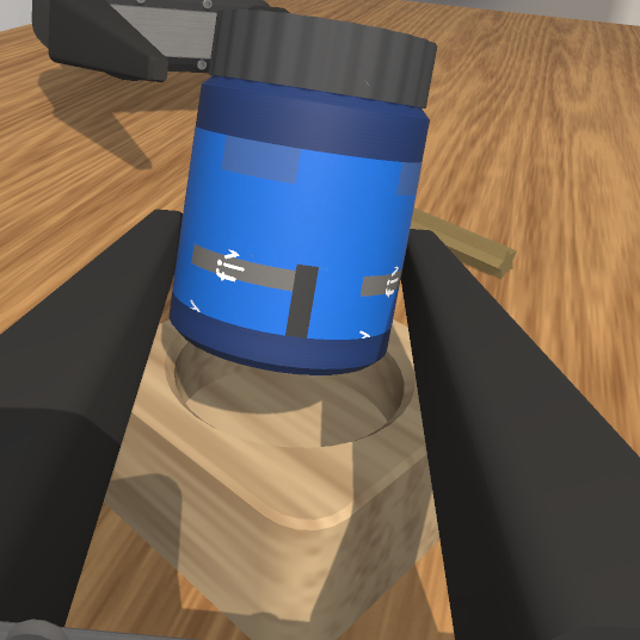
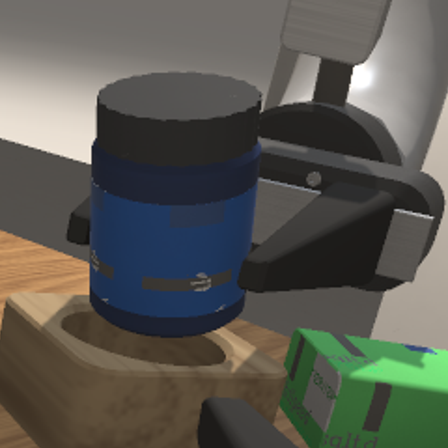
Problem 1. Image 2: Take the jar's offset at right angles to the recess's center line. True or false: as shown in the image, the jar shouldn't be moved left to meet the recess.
False
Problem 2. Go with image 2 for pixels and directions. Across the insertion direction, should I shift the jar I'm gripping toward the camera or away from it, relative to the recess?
I should shift it toward the camera.
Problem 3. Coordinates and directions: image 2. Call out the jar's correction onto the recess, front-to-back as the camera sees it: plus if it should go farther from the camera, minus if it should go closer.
-3 mm
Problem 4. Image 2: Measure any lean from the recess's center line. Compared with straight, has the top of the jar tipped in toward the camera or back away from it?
It has tipped 13 degrees in toward the camera.
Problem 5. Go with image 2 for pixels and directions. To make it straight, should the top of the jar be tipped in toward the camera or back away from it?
It should be tipped 13 degrees back away from the camera.
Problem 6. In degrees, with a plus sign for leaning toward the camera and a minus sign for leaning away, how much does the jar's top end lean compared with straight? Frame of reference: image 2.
+13°
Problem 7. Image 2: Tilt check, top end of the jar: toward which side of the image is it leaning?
Left
